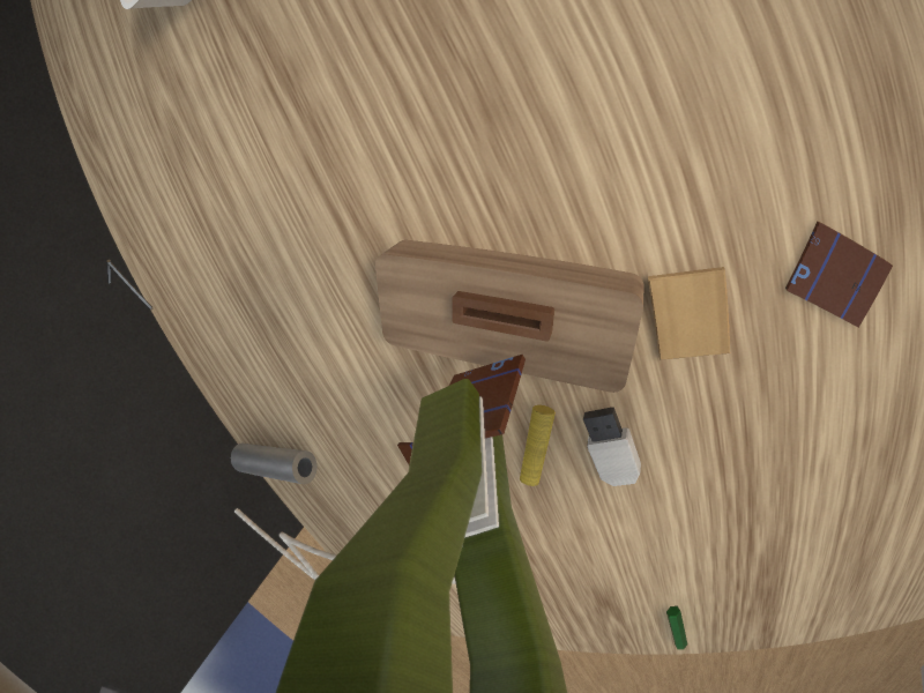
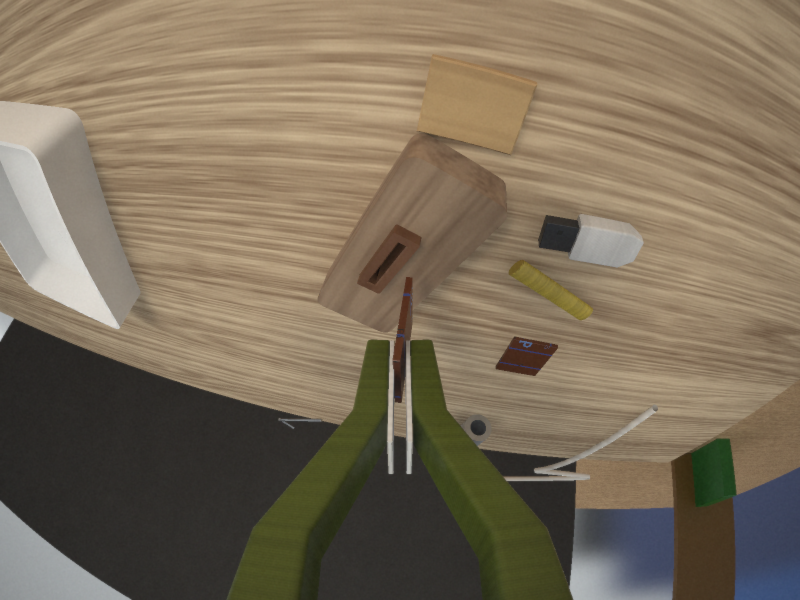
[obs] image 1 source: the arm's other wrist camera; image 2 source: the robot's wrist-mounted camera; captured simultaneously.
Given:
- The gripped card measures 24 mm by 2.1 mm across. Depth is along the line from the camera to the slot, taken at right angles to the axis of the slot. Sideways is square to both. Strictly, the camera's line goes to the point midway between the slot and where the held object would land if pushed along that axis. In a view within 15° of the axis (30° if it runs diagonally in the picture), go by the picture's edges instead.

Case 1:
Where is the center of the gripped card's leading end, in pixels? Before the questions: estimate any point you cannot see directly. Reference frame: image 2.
(409, 302)
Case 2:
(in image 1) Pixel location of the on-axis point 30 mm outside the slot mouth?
(465, 373)
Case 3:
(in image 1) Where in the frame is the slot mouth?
(500, 318)
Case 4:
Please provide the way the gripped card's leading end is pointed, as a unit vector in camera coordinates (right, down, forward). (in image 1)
[0.27, -0.54, 0.80]
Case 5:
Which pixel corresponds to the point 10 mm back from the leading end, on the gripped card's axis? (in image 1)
(480, 387)
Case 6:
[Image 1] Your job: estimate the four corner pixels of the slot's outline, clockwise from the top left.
(462, 307), (539, 322), (538, 329), (462, 315)
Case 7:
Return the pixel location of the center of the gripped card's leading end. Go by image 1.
(488, 367)
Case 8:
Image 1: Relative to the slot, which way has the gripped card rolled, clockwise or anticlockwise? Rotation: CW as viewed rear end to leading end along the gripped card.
Anticlockwise
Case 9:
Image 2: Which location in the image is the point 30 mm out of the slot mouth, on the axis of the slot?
(366, 338)
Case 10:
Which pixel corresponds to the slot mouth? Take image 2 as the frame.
(385, 266)
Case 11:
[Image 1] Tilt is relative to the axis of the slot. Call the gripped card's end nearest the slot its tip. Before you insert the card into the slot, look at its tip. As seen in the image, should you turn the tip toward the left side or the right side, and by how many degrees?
The right side, 5 degrees
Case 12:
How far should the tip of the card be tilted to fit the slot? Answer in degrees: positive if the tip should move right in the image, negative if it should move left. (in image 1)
+5°
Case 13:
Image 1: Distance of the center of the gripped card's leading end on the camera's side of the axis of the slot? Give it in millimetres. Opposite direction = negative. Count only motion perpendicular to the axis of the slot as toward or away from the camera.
-10.4
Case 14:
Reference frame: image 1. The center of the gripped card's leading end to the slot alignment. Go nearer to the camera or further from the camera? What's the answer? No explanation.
Nearer
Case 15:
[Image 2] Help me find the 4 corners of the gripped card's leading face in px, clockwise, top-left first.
(406, 276), (412, 277), (412, 324), (406, 324)
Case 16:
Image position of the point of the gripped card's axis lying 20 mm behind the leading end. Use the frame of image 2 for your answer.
(402, 350)
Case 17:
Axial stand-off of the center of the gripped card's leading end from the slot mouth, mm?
10.3 mm
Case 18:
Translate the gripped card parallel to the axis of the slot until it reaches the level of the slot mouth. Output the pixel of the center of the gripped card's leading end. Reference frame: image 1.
(498, 349)
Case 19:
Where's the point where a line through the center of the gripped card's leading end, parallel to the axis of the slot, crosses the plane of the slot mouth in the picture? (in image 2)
(414, 279)
